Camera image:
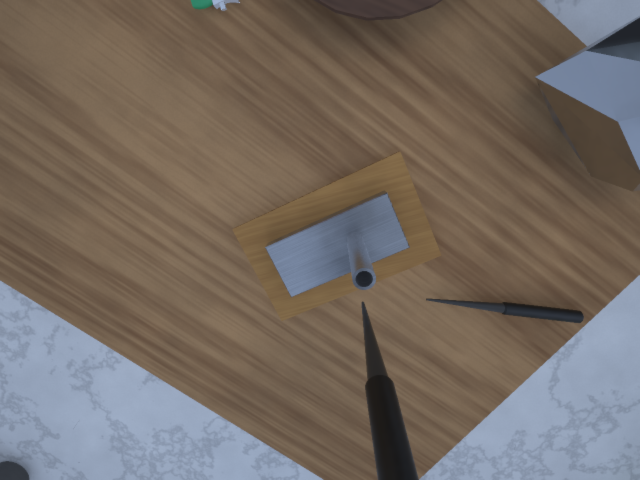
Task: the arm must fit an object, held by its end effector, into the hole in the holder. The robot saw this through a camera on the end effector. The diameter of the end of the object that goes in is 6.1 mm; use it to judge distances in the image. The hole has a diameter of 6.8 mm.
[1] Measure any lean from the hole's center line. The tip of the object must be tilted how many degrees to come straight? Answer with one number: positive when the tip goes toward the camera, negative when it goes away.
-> -2°
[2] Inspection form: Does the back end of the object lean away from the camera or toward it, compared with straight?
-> The back end leans 2° away from the camera.
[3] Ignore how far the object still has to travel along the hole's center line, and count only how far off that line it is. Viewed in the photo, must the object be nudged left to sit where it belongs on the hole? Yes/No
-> No
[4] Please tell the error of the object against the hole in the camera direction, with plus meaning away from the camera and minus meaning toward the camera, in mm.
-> +9.9 mm
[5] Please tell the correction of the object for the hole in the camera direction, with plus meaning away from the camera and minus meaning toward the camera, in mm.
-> -9.9 mm
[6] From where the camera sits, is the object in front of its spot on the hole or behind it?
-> behind
